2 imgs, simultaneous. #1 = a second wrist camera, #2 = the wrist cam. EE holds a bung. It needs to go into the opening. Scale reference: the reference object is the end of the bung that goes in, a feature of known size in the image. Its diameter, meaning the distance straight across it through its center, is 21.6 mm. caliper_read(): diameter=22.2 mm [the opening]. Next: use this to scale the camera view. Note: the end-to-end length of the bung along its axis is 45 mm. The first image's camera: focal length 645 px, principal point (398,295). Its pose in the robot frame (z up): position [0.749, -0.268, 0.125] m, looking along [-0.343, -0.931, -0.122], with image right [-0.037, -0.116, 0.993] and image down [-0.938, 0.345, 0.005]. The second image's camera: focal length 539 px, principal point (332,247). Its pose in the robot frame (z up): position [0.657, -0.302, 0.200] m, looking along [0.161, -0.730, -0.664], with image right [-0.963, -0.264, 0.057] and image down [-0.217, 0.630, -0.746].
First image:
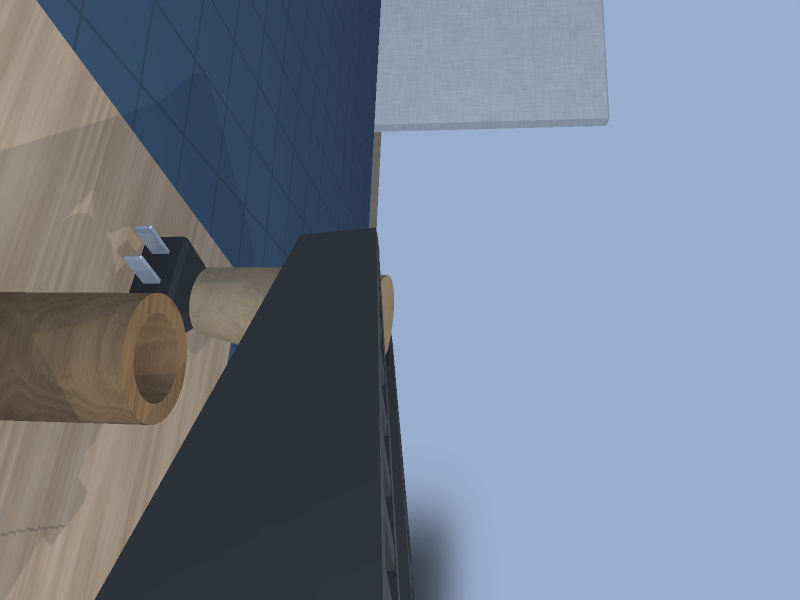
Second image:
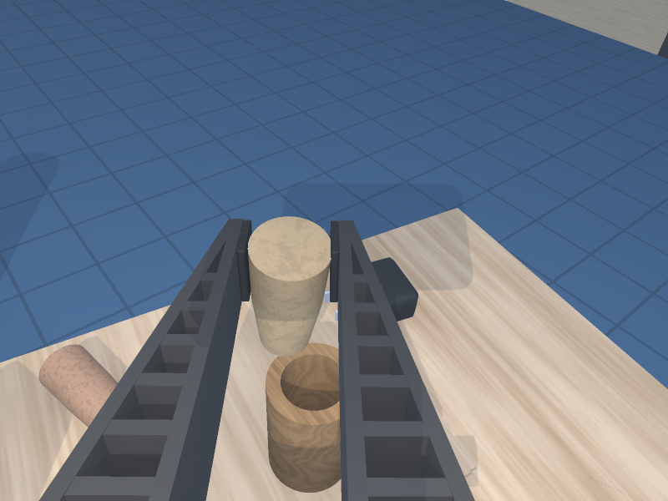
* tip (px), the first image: (207,301)
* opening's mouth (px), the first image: (157,358)
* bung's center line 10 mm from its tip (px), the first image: (244,306)
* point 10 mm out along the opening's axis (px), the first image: (196,358)
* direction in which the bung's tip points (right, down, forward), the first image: [-0.97, -0.12, 0.20]
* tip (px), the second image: (284,334)
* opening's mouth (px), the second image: (313,381)
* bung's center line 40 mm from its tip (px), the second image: (289,257)
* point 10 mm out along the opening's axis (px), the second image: (314,363)
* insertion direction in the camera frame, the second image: [-0.06, 0.75, 0.66]
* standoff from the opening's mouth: 12 mm
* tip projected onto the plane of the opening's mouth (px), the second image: (285,355)
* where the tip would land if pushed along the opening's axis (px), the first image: (161,300)

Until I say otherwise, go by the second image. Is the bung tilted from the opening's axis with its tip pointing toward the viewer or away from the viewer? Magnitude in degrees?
away, 8°

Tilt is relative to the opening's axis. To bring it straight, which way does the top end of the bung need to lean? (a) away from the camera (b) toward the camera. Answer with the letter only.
a

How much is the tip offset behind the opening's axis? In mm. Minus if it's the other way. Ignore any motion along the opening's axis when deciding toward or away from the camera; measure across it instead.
10

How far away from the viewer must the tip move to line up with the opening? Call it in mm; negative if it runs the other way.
-10

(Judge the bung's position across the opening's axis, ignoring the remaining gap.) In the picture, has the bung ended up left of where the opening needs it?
Yes

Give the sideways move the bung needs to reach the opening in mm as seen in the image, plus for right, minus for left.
+10 mm
